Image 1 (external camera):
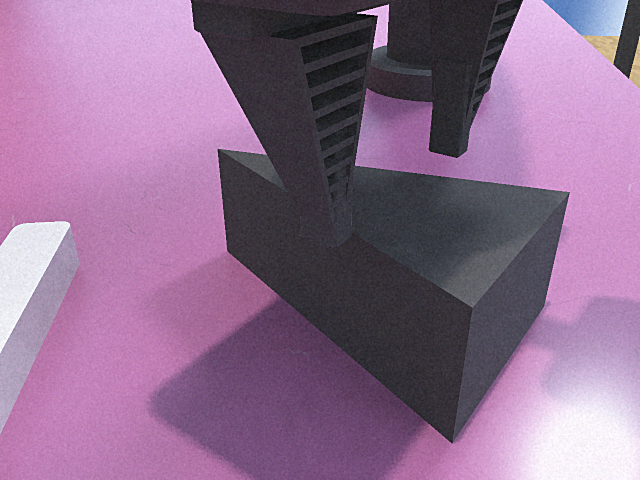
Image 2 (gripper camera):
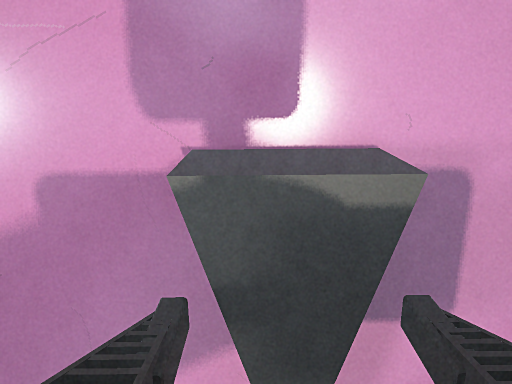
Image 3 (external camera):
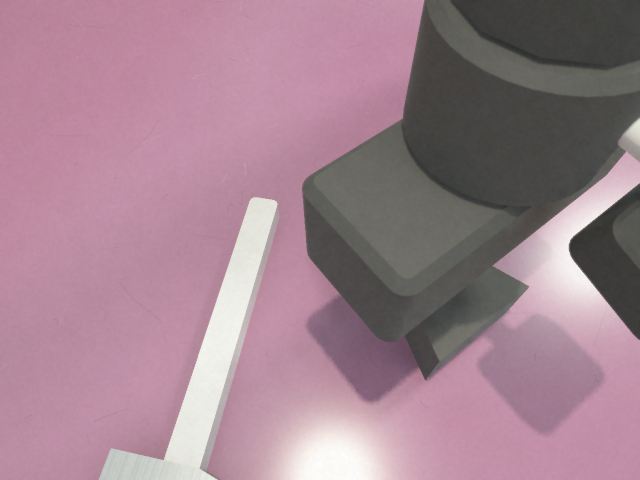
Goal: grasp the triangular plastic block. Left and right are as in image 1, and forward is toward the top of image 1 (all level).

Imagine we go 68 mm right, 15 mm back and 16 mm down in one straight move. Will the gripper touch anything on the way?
Yes
